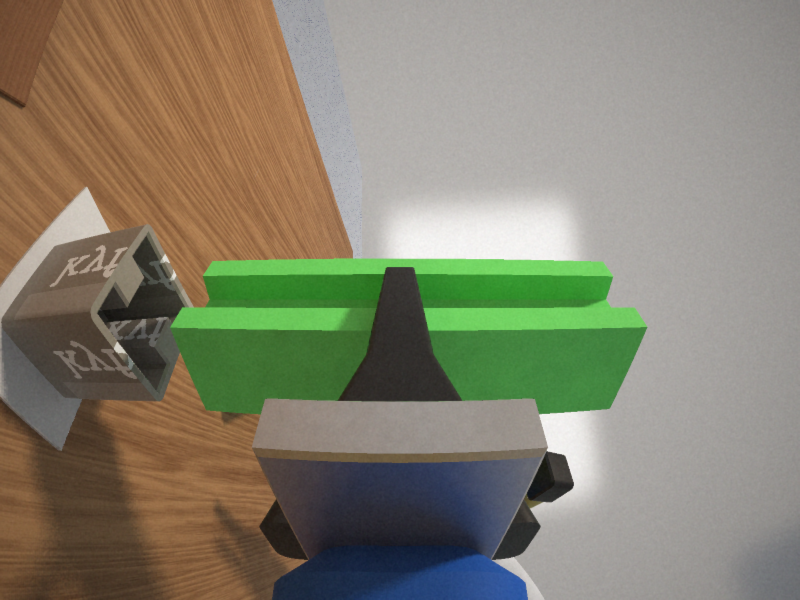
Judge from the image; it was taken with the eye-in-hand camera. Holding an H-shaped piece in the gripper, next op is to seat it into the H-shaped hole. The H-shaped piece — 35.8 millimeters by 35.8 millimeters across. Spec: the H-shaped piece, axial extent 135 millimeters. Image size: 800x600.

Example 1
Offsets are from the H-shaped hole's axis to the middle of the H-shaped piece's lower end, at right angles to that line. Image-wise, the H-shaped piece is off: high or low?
Low

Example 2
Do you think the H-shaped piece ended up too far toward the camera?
No

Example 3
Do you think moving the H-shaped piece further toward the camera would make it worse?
No

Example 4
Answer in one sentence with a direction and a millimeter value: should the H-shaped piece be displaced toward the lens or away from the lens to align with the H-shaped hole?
It should be displaced 4.3 mm toward the lens.

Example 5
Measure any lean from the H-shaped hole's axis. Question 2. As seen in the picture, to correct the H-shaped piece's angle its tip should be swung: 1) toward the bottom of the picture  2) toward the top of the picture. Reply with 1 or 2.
1

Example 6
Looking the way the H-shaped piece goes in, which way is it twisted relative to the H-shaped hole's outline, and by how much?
Clockwise, 7.9°

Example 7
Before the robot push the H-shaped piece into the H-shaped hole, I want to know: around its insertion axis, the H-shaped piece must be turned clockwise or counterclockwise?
Counterclockwise

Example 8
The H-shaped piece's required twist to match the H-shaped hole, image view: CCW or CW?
CCW

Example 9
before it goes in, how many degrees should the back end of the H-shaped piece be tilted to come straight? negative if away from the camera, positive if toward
+3.3°

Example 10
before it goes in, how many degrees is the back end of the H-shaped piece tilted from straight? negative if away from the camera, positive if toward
-3.3°

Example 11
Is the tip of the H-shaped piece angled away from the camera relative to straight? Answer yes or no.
no
